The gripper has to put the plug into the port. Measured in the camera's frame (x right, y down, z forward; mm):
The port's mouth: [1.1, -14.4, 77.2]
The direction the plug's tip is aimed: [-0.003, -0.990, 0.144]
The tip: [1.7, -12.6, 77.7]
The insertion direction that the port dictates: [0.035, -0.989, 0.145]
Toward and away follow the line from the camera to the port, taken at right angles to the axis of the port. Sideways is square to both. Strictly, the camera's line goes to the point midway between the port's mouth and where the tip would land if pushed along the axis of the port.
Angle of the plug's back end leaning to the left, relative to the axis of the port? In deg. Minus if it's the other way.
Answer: -2.2

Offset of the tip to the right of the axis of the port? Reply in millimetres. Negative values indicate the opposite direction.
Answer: 0.7

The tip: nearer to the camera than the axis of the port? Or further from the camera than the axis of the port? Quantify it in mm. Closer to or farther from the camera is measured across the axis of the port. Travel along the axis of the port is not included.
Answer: Further, 0.8 mm

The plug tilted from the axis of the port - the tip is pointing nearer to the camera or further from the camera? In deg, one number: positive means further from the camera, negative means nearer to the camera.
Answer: -0.1
